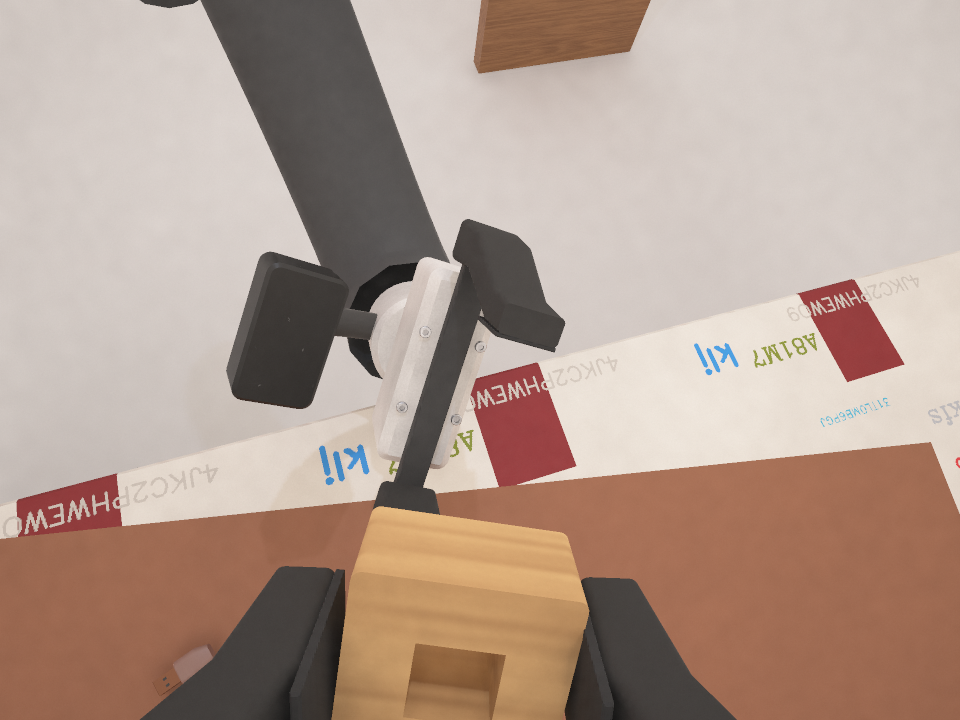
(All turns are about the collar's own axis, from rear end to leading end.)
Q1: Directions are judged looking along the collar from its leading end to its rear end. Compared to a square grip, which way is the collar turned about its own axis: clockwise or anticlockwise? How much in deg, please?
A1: Anticlockwise, 7 degrees
